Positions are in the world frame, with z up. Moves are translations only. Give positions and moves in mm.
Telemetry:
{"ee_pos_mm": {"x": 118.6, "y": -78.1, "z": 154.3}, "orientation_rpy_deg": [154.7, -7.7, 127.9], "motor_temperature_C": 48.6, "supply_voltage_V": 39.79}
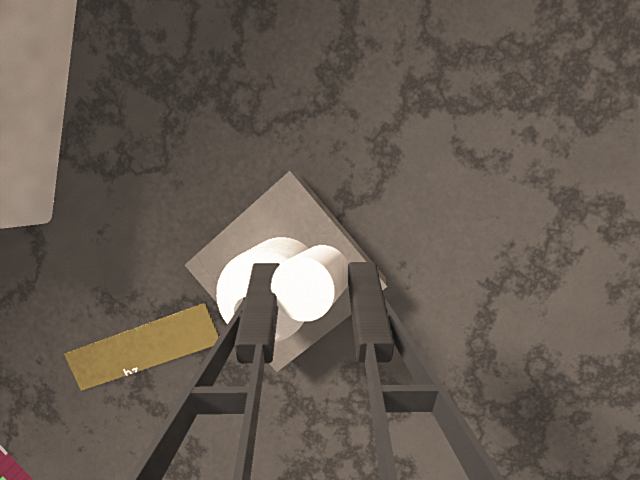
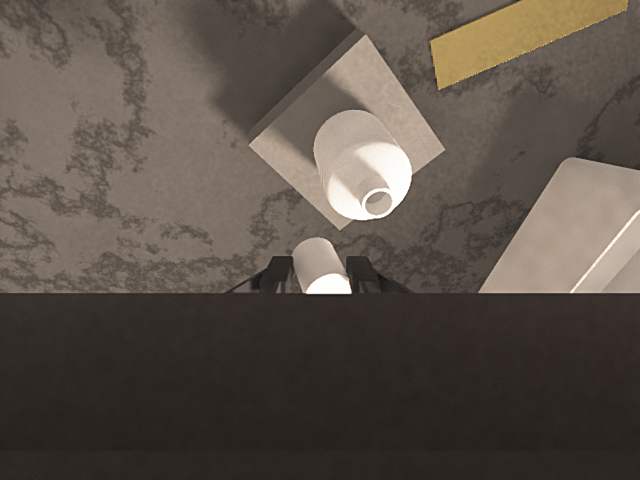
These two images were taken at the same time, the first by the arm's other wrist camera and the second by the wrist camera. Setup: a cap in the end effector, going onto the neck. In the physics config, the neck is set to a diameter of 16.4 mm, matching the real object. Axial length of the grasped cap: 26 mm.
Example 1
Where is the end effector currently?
{"x": 118.6, "y": -78.1, "z": 154.3}
